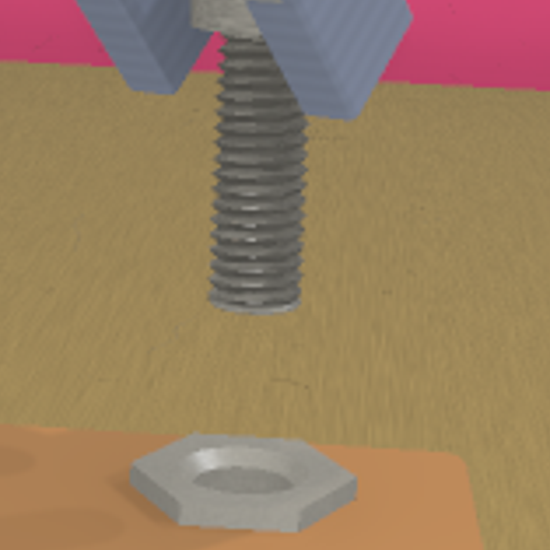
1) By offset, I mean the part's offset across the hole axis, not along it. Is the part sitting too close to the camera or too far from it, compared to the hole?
Too close

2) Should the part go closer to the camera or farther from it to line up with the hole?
Farther
